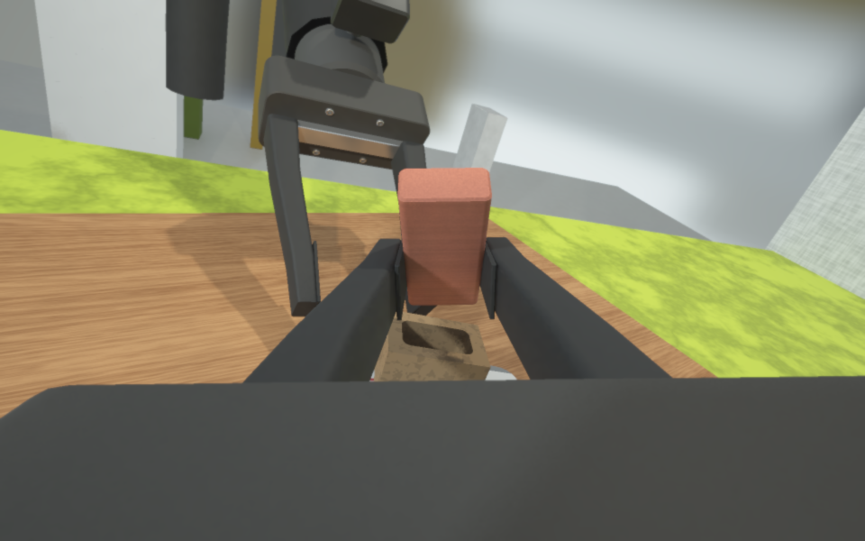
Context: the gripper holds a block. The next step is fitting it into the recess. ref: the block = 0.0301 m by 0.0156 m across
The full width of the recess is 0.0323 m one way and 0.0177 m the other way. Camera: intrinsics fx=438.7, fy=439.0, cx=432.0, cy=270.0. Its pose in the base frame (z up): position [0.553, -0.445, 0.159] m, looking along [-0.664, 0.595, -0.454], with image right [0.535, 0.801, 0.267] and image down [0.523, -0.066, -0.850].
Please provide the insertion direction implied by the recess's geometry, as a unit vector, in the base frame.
[0.00, 0.00, -1.00]
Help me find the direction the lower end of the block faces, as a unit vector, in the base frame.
[-0.22, 0.45, -0.86]
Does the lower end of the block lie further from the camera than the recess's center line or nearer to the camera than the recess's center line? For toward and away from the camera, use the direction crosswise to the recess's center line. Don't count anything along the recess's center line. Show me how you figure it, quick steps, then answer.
Lower end at [442, 290], recess at [437, 337]
Gap along the axis ≈ 19.2 mm
Pushed straight in, it lands at [431, 325]
Its miss has a component of 9.1 px further from the camera
Scale that way ≈ 1.25 px/mm
Offset = 9.1 / 1.25 = 7.3 mm
So: Further
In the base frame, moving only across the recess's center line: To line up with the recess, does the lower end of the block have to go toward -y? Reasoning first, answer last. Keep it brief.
Move to the right ≈ 4.2 mm, along [0.71, 0.71, 0.00]
Move further from the camera ≈ -7.2 mm, along [-0.71, 0.71, 0.00]
y: 4.2 × 0.71 + -7.2 × 0.71 = -2.1 mm
So: Yes
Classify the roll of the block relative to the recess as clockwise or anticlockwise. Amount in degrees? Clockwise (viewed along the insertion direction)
Clockwise, 2°
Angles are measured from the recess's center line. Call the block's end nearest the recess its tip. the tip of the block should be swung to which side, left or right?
left
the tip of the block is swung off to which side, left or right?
right
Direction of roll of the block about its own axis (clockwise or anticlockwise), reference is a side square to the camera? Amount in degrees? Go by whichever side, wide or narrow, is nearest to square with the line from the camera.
Anticlockwise, 2°
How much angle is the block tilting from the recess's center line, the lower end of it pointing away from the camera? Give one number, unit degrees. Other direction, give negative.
+29
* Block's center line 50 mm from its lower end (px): [444, 212]
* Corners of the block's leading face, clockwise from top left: [410, 278], [474, 277], [476, 304], [410, 304]
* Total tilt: 30°
